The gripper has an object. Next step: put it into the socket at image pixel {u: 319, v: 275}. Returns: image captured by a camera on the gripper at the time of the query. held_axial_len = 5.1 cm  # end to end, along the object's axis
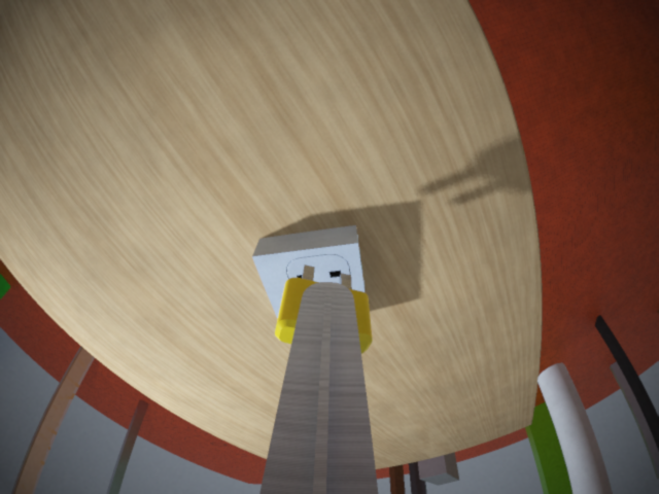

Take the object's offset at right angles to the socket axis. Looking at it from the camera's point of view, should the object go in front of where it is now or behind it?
behind
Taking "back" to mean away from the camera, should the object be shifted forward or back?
back
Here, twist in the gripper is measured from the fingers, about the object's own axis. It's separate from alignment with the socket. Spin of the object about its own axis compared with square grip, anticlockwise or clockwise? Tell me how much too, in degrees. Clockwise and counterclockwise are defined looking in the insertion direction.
Clockwise, 13 degrees
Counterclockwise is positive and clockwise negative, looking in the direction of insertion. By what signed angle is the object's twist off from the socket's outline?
-25°
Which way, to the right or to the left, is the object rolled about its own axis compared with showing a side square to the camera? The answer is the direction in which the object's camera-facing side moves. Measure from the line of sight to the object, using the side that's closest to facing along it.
Right
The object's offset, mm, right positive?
5 mm
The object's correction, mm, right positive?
-5 mm
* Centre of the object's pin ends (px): [327, 271]
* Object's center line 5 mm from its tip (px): [326, 277]
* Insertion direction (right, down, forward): [0.03, -0.56, 0.83]
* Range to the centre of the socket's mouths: 19.4 cm
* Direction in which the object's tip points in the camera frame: [0.03, -0.56, 0.83]
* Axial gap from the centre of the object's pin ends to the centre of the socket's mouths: 15 mm
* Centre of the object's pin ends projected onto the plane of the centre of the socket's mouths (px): [327, 257]
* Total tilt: 0 degrees
